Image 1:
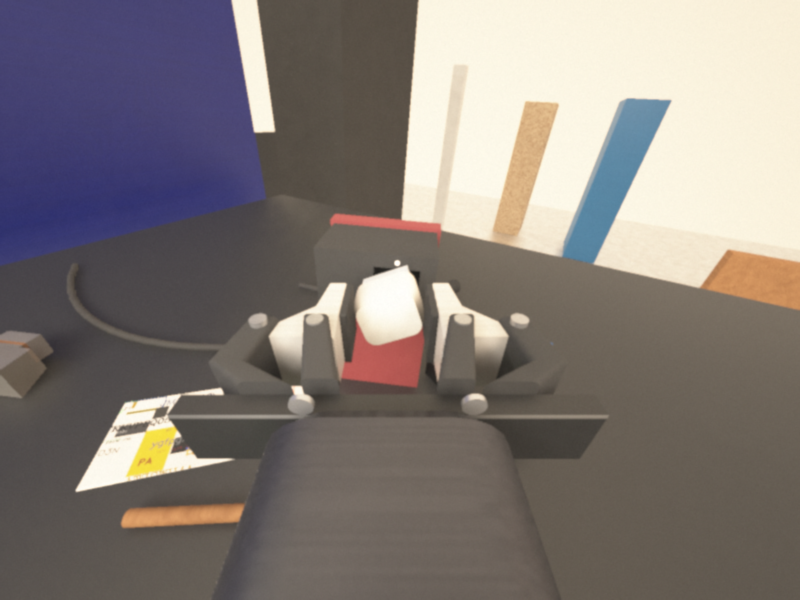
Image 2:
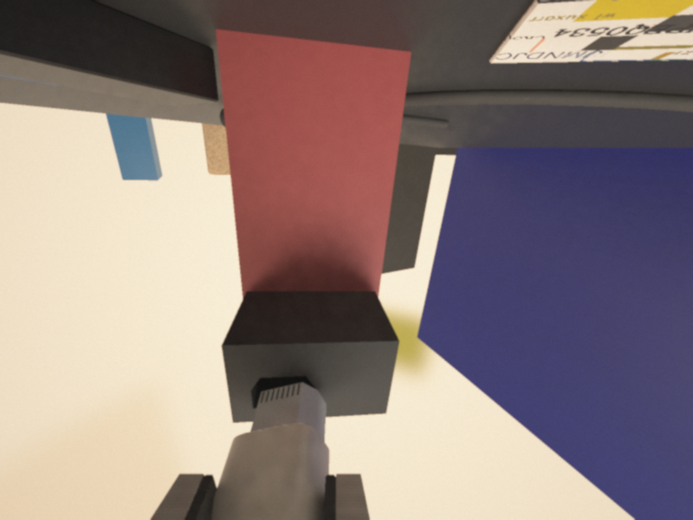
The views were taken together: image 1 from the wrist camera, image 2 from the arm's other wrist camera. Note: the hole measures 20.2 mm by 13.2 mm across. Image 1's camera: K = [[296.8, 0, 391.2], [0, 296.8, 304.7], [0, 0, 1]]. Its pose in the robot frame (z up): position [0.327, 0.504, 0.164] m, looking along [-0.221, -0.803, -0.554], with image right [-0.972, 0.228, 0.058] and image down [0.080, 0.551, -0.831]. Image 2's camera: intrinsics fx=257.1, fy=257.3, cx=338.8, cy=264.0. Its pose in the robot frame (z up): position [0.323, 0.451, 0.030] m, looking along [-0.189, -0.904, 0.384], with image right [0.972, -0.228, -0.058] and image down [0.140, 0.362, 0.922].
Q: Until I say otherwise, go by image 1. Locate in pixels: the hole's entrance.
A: [395, 282]
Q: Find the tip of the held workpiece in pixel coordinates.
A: [390, 285]
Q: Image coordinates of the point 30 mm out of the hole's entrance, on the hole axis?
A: [387, 323]
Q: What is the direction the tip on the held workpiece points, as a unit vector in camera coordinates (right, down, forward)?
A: [0.00, -0.45, 0.89]
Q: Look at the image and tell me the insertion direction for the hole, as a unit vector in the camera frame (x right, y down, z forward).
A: [0.11, -0.55, 0.83]
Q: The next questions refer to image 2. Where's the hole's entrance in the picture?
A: [283, 392]
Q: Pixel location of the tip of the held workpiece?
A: [290, 398]
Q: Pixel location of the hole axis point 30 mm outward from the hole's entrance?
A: [270, 510]
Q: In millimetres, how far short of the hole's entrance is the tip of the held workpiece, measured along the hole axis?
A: 2.5 mm
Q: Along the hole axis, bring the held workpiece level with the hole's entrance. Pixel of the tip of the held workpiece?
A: [290, 391]
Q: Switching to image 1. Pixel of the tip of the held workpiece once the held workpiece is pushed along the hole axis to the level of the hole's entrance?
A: [390, 282]
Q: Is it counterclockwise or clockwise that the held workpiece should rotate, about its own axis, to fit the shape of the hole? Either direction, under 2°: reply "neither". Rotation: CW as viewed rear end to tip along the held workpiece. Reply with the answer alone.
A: Clockwise
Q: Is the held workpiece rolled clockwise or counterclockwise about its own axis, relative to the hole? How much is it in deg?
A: Counterclockwise, 23°
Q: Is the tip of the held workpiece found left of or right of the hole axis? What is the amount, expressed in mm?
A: Left, 2.2 mm
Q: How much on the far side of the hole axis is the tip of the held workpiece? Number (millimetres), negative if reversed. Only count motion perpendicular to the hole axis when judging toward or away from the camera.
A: 0.5
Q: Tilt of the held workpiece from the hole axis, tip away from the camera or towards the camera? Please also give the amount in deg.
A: Away, 8°
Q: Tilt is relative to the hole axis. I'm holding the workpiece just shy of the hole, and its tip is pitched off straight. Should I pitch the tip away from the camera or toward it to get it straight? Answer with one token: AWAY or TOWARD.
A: TOWARD
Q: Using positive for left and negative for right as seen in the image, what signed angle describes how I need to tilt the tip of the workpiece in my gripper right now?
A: -5°
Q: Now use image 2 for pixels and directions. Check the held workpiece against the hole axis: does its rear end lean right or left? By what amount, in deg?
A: Left, 5°
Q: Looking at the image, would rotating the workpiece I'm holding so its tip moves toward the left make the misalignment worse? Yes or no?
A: No
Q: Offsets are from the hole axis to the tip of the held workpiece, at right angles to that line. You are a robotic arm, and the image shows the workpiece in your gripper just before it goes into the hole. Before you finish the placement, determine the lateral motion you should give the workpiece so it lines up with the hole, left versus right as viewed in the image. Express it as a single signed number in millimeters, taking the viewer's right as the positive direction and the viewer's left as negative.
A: -2.3 mm
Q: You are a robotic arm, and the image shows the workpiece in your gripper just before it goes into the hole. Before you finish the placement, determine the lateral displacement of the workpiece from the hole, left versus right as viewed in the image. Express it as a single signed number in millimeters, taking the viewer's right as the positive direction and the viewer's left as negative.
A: +2.3 mm
